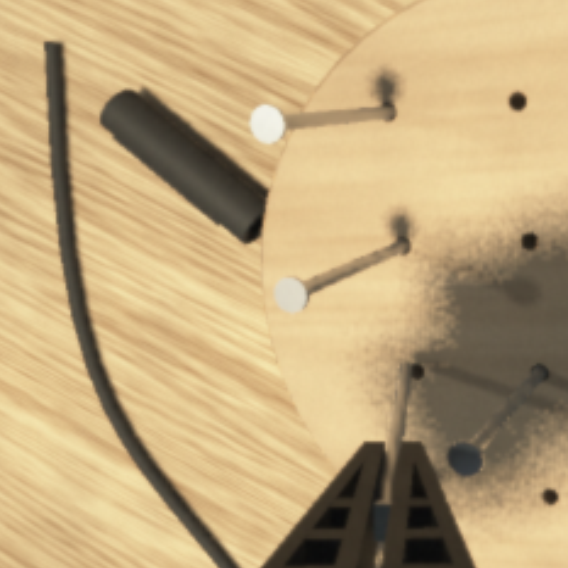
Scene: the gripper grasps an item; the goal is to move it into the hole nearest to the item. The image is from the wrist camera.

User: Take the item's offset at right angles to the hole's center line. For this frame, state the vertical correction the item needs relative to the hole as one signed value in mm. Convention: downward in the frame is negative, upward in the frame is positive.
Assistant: -3.2 mm
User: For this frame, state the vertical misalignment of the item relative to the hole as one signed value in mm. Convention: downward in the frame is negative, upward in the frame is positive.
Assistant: +3.2 mm
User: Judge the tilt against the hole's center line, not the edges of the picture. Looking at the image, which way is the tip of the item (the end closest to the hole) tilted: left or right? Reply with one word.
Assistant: left
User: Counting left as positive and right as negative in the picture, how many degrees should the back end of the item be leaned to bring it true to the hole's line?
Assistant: 20.3°
